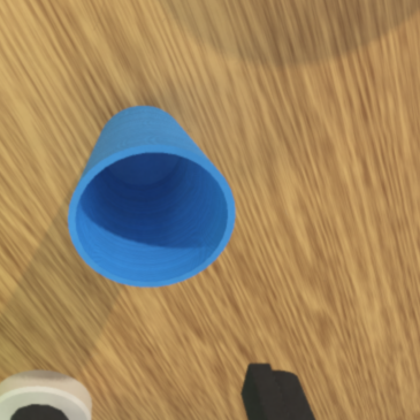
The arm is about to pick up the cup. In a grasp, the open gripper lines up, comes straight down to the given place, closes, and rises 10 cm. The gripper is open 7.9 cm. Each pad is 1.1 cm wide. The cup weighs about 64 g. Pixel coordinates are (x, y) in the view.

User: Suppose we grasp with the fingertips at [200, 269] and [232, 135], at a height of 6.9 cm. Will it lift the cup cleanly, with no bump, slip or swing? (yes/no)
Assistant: no
